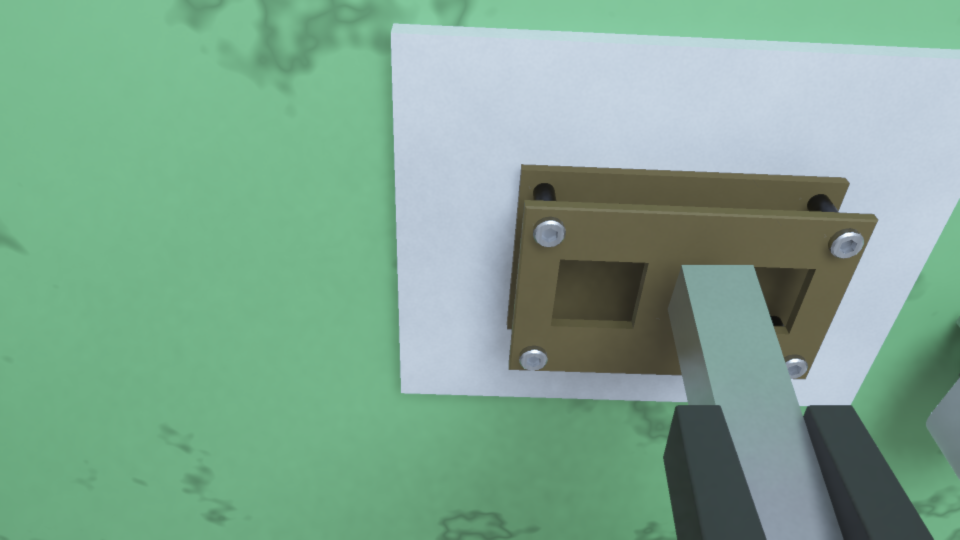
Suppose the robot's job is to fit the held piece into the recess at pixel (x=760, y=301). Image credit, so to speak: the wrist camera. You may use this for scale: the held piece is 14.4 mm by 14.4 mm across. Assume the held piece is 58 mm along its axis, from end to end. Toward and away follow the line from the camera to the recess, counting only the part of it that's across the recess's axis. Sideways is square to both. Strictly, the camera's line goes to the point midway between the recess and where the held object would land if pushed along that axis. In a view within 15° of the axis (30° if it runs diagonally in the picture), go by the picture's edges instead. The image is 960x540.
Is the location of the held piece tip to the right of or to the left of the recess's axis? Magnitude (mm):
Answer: left, 9 mm
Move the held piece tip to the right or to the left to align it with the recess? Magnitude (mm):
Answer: right, 9 mm
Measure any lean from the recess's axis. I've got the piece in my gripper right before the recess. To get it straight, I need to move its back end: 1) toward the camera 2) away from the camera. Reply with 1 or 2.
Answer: 1
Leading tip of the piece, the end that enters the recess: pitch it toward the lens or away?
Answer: Away
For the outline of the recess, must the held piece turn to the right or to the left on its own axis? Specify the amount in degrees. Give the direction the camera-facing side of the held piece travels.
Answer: right, 3°
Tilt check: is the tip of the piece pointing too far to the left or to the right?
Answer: right
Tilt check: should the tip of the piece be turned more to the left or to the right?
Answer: left
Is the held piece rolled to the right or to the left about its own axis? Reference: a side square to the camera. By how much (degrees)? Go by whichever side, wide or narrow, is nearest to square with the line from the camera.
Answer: right, 22°
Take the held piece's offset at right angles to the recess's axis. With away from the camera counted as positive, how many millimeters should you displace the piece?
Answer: 18 mm
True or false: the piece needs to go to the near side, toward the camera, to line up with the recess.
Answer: False
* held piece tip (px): (708, 285)
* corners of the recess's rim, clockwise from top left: (728, 265), (816, 269), (789, 334), (707, 331)
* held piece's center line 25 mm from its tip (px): (736, 388)
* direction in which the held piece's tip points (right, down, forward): [0.00, -0.76, 0.65]
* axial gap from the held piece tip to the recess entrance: 8 mm
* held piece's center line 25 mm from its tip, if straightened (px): (742, 371)
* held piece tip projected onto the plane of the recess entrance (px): (698, 261)
